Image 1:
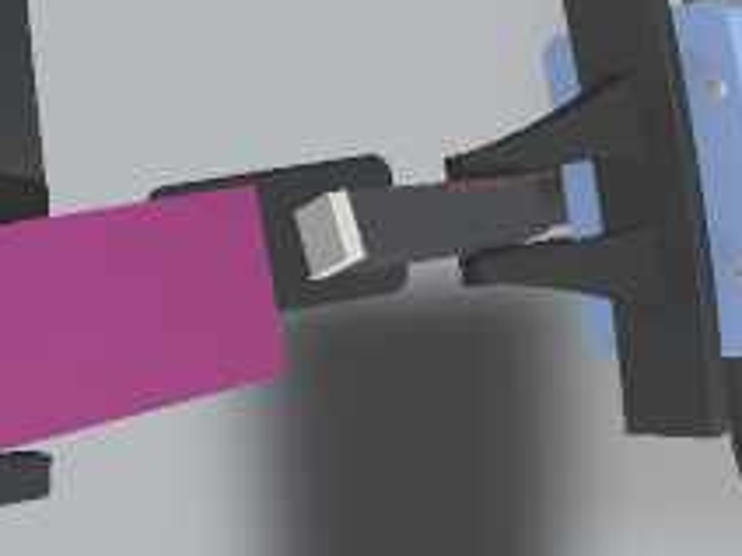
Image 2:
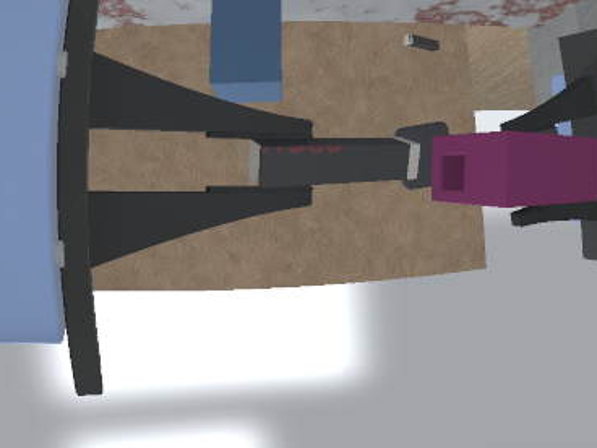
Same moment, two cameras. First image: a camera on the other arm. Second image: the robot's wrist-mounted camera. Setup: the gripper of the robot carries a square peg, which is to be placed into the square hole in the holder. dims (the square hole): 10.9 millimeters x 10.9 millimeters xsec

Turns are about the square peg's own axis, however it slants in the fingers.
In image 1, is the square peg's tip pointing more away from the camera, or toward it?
Toward

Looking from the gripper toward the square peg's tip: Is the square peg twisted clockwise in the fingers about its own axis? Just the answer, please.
Yes
